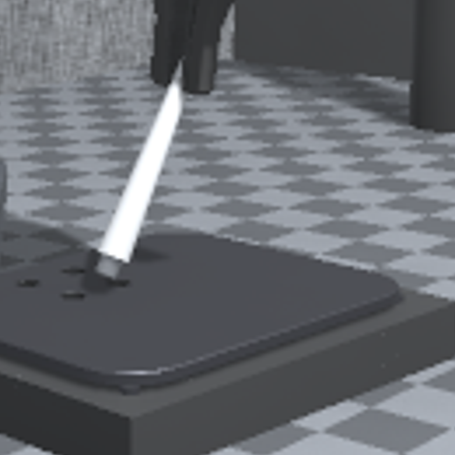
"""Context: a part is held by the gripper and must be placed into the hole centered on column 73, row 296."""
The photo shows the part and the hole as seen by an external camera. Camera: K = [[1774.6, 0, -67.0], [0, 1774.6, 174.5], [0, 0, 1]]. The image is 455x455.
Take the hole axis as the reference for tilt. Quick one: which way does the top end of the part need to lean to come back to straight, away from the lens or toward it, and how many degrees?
Toward the lens, 20.0°
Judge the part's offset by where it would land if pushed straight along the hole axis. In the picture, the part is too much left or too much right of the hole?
Too much right
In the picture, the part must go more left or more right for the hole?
More left
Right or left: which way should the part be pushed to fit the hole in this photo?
It should be pushed to the left.
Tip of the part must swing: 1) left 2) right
2
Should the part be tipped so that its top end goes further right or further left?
left
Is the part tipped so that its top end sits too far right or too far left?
right
